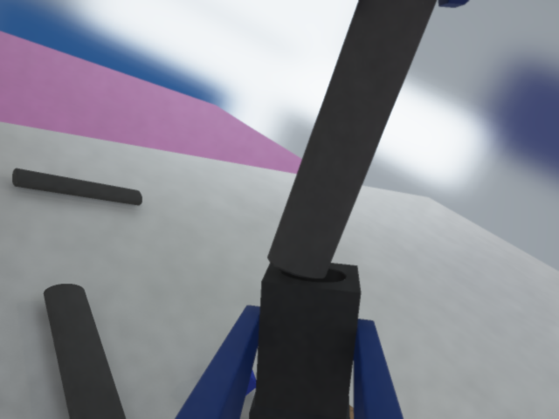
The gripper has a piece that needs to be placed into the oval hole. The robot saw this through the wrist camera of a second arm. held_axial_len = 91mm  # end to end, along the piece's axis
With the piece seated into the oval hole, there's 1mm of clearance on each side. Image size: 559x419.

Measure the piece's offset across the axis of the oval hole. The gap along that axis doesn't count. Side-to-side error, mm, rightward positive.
-5 mm
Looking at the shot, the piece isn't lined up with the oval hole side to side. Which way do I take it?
Right
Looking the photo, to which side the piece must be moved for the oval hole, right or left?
Right
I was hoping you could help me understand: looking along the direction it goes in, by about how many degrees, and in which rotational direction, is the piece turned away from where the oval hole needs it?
8.1° counterclockwise
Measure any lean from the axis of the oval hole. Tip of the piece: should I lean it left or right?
Right.
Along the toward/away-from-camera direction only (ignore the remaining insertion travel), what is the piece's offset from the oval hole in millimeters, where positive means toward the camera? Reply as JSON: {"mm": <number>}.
{"mm": 4}
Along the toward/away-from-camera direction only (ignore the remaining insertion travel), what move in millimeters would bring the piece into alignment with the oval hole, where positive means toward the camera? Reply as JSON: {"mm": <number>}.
{"mm": -4}
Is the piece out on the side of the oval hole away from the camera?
No
